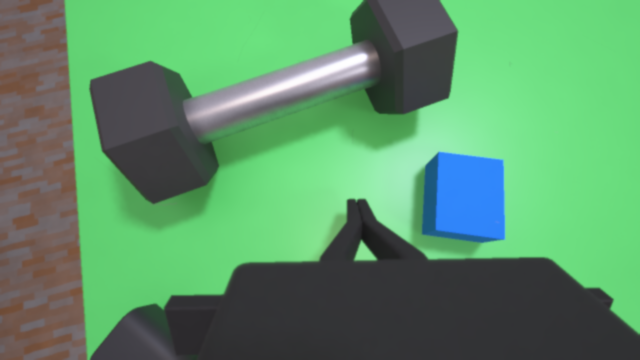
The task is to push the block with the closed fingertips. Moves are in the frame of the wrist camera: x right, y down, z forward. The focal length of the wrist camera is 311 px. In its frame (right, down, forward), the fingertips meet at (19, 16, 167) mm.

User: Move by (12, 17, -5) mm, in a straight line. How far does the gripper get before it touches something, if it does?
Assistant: All the way

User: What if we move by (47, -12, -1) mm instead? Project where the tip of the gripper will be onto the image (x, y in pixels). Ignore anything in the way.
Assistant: (445, 187)

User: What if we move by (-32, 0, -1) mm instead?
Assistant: (295, 209)

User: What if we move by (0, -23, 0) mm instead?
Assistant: (356, 167)
